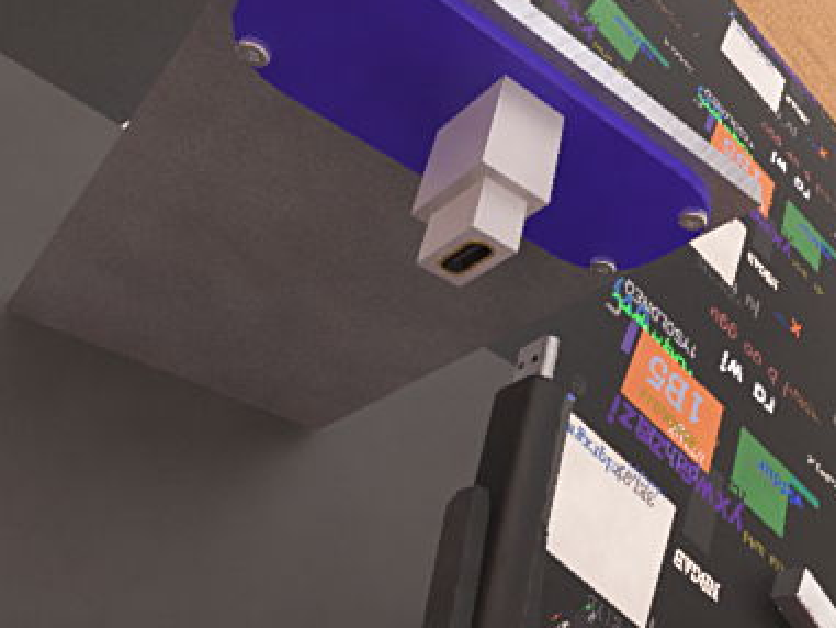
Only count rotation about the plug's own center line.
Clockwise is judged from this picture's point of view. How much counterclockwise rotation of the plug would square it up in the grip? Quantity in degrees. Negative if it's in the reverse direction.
-13

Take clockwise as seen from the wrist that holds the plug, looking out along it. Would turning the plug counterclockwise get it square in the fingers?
No

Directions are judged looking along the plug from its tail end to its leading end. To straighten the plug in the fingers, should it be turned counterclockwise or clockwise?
Clockwise
